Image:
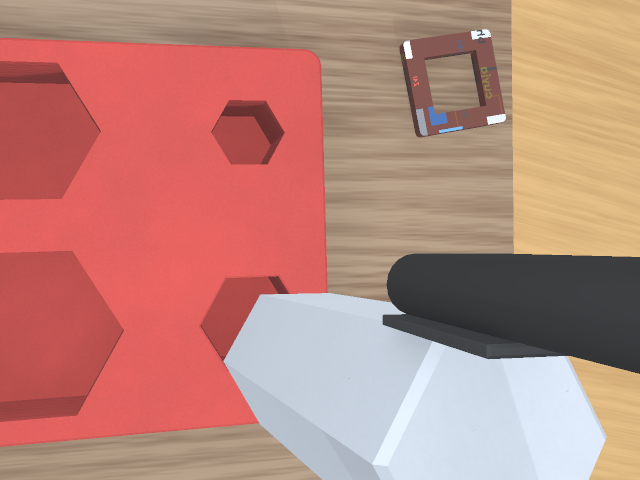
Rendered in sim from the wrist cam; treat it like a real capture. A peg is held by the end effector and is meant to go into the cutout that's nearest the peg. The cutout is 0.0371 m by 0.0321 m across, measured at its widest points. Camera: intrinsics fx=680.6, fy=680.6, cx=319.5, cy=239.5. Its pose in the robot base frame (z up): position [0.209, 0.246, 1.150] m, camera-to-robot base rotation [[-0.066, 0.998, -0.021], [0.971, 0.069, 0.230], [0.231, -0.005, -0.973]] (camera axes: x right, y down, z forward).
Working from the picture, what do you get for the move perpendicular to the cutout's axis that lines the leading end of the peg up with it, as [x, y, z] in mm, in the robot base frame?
[1.0, 1.4, 0.0]
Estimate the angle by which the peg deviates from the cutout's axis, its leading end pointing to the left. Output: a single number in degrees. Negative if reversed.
7
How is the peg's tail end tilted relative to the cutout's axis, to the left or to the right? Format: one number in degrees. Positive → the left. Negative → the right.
-7
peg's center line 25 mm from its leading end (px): (332, 374)
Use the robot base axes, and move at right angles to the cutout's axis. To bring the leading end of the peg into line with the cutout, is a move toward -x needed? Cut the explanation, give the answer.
no
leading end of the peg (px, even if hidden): (294, 356)
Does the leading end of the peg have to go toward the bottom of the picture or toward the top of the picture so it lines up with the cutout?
down
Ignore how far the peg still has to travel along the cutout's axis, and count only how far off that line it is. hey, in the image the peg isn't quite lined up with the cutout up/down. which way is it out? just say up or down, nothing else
up
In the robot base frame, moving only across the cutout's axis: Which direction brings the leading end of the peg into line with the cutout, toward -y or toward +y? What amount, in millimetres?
1.4 mm +y
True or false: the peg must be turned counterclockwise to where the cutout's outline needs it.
True
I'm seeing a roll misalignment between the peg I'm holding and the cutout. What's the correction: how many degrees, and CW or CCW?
2° CCW
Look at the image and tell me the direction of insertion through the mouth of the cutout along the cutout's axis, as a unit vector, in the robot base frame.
[0.00, 0.00, -1.00]
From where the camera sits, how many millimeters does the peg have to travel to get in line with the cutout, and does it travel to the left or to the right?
1.3 mm, to the right
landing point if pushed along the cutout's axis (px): (250, 320)
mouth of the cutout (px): (253, 323)
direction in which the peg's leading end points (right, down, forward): [-0.35, 0.02, 0.94]
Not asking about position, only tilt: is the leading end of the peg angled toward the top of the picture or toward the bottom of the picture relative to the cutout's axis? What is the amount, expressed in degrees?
1° down
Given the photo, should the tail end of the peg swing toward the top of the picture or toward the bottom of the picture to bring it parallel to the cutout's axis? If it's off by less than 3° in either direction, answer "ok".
ok
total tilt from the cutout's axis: 7°
